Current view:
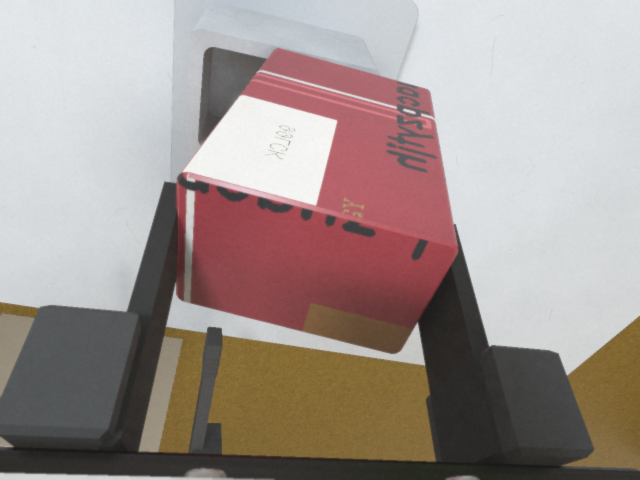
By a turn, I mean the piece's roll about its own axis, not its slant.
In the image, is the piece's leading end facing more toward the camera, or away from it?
away
